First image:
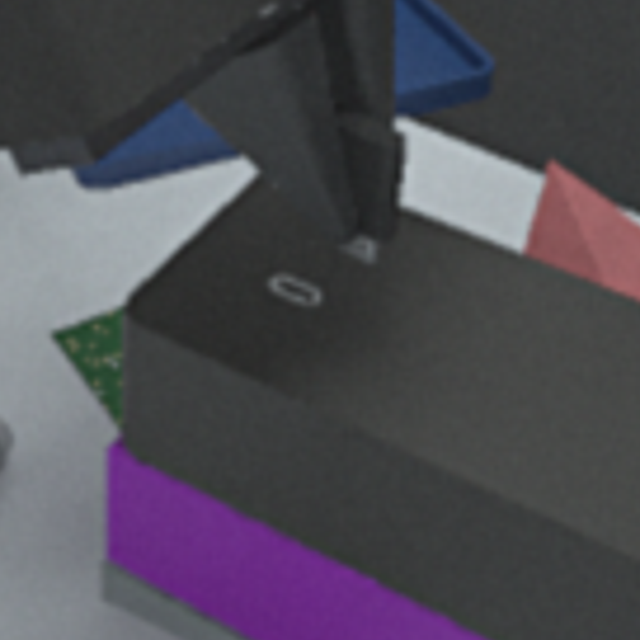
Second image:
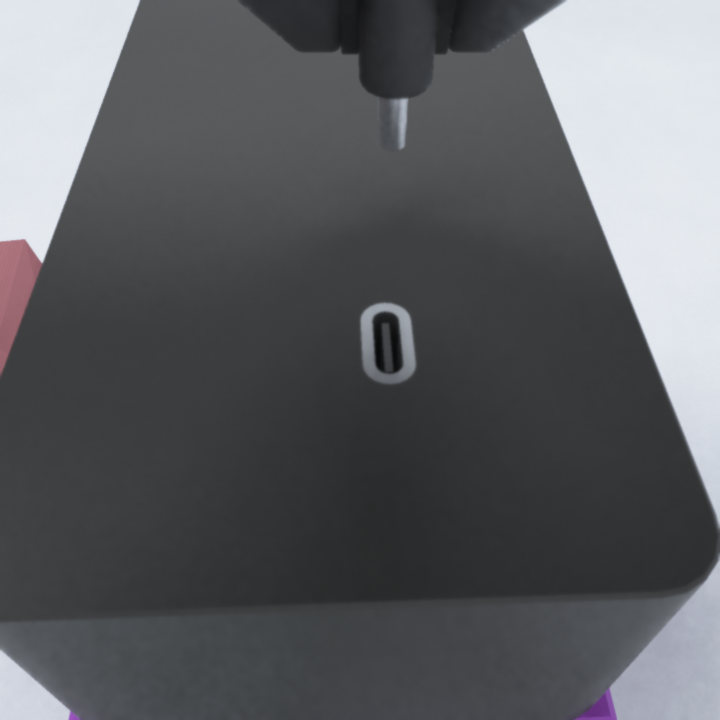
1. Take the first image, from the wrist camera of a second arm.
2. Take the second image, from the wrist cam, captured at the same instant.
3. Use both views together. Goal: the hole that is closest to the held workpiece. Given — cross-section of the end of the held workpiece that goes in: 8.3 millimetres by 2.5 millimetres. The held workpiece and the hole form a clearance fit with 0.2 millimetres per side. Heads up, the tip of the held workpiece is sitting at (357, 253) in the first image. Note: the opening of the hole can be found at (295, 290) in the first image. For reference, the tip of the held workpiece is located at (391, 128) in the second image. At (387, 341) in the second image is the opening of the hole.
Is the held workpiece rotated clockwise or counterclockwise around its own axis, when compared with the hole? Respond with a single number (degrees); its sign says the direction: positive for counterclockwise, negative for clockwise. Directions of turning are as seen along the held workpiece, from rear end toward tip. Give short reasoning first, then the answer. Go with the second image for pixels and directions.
Across its tip, its midline runs from (378, 128) to (404, 128)
Matched to the hole, that would run from (378, 128) to (404, 127)
So it's rolled about 2° clockwise
Answer: -2
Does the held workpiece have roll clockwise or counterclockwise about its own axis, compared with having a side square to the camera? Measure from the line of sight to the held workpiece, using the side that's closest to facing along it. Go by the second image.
counterclockwise
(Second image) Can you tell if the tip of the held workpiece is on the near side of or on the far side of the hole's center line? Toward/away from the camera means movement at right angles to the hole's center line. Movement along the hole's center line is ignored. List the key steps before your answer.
The second image: tip at (391, 128), hole at (387, 341)
The first image: tip at (357, 253), hole at (295, 290)
Let g be the gap along the axis, d the offset away from the second image's camera, and s the offset to the right in the second image
s ≈ -0.5 mm
In the second image it looks 20.7 mm out along the axis: 0.67 g + 0.75 d = 20.7
In the first image it looks 8.2 mm out along the axis: 0.75 g - 0.35 d - 0.56 s = 8.2
Solving: g = 16.5 mm, d = 12.8 mm
Answer: far side
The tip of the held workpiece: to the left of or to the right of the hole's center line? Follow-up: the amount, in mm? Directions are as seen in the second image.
0.5 mm left
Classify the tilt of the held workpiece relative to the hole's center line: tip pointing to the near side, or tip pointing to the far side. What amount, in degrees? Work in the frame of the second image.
0°
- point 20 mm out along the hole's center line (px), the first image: (302, 213)
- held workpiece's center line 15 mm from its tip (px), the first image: (364, 192)
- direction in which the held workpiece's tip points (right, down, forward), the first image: [-0.04, 0.80, 0.60]
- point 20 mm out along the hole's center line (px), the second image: (394, 178)
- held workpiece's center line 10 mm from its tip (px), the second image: (395, 24)
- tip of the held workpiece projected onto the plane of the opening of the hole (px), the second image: (386, 257)
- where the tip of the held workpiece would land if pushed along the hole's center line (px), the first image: (349, 316)
